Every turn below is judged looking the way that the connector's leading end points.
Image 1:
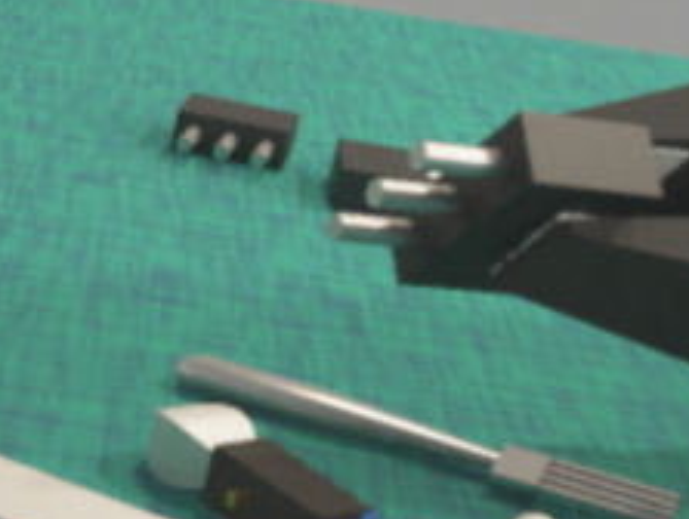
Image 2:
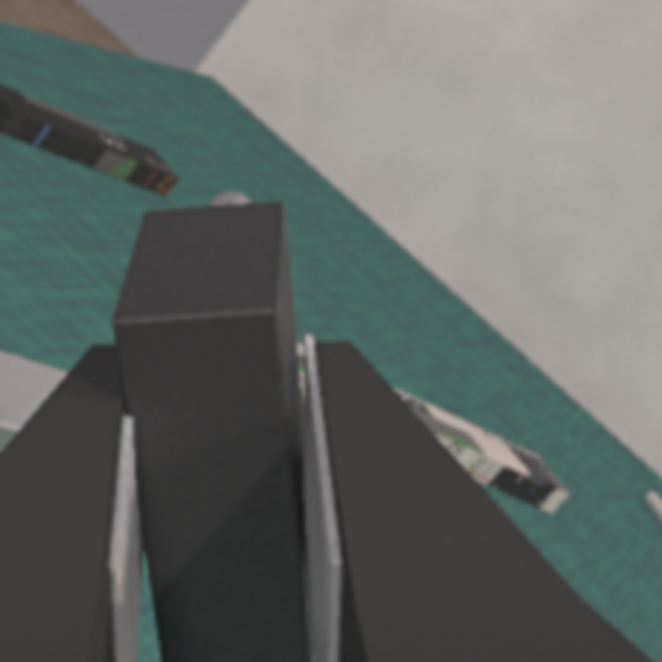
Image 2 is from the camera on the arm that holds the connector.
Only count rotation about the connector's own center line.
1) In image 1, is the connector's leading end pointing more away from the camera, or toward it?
toward
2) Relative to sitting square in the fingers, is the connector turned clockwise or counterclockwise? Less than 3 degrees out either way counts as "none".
counterclockwise
